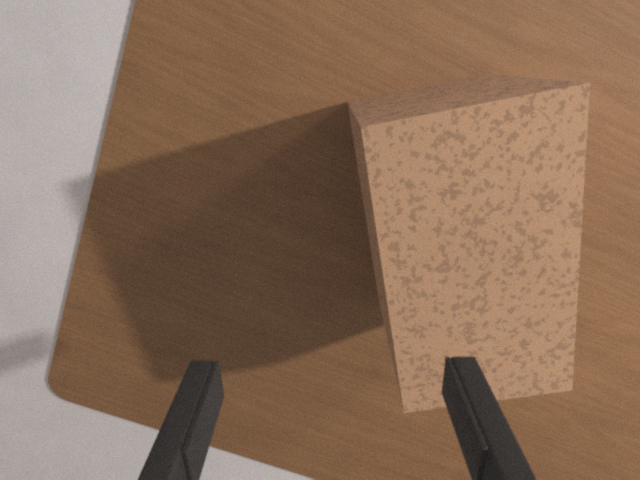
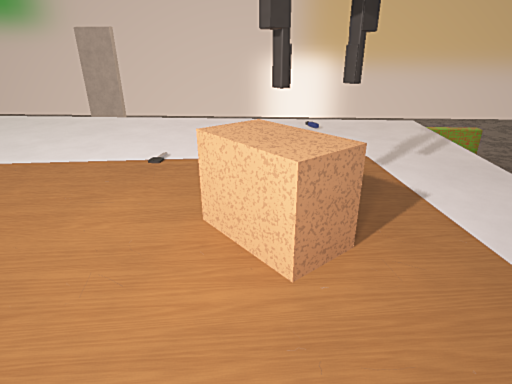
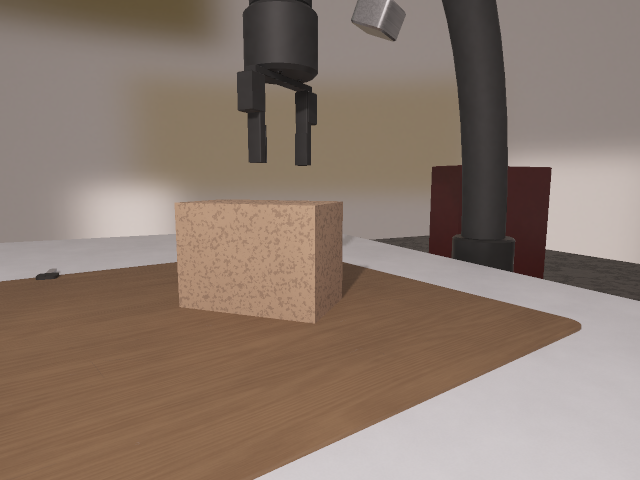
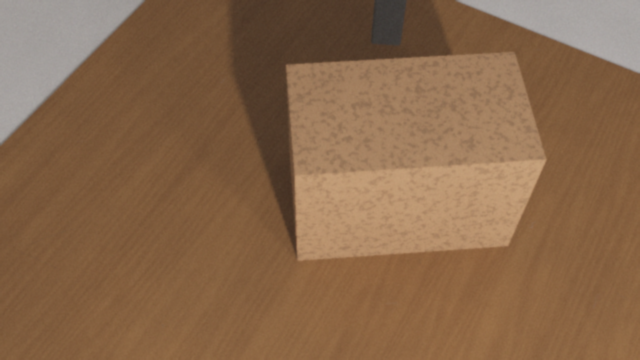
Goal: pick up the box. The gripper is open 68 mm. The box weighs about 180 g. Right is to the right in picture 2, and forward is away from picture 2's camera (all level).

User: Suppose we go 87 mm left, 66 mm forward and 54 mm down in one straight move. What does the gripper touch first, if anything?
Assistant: Nothing
